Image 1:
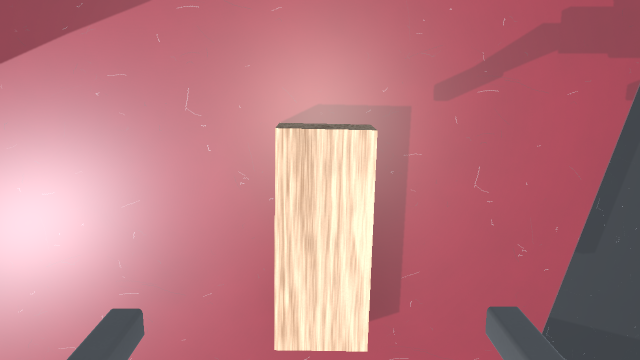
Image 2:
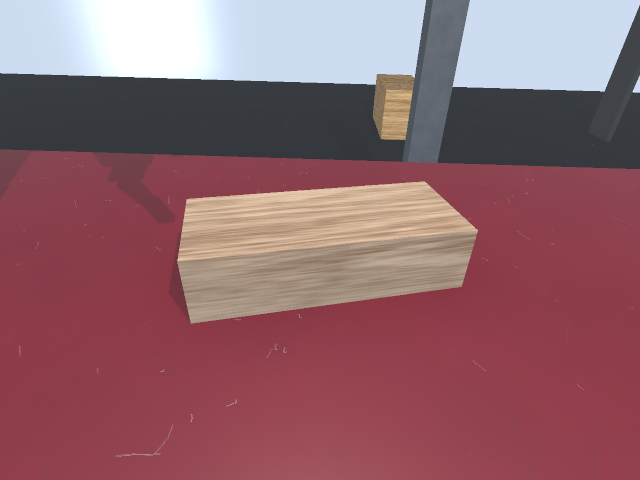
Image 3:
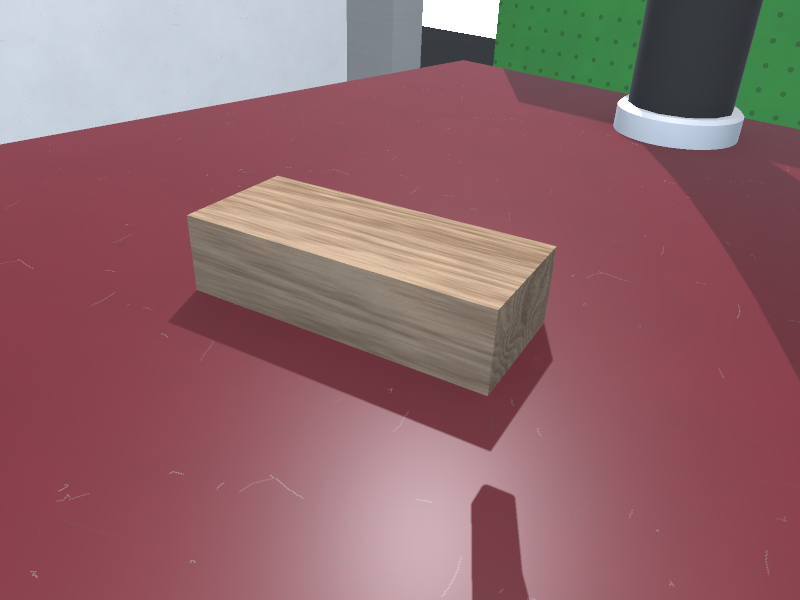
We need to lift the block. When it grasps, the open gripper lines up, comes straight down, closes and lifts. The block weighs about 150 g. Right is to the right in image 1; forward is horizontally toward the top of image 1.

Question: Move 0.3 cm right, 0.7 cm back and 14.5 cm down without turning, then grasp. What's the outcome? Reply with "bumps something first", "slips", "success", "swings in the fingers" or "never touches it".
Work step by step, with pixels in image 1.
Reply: Open fingertips: [236, 210] and [403, 210]
Their height above the table: 2.8 cm
Way in: clear.
The fingers overlap it by 0.6 cm from their tips.
Width at the pads: 5.5 cm
Once gripped, the pads press on it head-on.
Weight: about 150 g
Center of mass: [323, 236], 1.9 cm horizontally from the middle of where it's gripped
The pads can hold that.
Answer: success

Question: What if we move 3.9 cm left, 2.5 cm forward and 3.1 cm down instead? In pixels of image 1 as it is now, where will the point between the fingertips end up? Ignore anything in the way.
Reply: [197, 207]

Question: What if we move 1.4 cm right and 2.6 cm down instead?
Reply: [357, 283]
